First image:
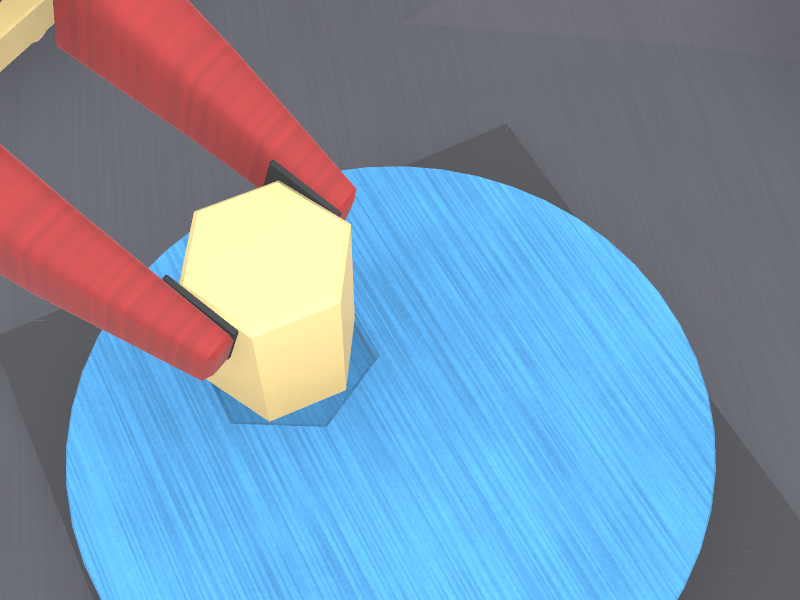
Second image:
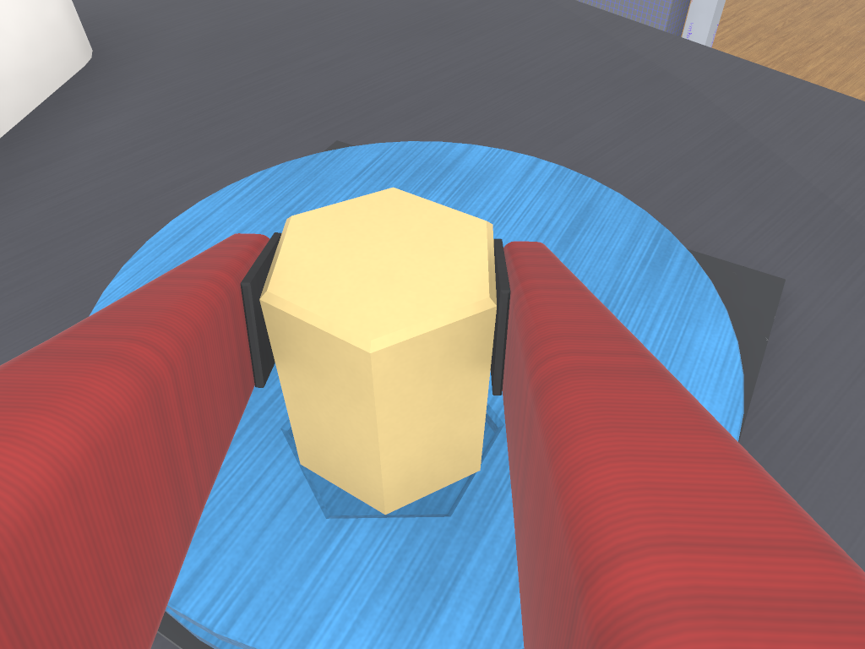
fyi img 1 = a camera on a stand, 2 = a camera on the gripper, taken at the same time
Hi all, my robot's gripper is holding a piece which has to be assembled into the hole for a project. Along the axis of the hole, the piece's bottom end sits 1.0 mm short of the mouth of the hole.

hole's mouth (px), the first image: [286, 352]
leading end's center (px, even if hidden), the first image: [281, 349]
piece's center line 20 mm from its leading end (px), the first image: [274, 307]
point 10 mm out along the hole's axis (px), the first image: [282, 330]
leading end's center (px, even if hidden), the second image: [394, 428]
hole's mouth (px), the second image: [392, 426]
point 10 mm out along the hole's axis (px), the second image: [388, 395]
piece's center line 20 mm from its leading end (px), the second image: [389, 356]
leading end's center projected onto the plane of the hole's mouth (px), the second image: [394, 431]
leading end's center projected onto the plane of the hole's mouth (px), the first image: [281, 351]
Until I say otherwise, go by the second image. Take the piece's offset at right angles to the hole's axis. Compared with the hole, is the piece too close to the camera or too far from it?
Too close
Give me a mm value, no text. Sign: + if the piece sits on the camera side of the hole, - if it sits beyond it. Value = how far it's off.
1.1
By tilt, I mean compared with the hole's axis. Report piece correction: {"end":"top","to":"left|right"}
{"end":"top","to":"left"}
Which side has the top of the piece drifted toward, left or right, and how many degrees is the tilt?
Right, 2°
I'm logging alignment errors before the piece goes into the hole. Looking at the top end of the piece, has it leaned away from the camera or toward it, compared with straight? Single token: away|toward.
away
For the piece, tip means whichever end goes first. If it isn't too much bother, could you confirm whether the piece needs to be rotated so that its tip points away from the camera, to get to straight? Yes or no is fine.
Yes
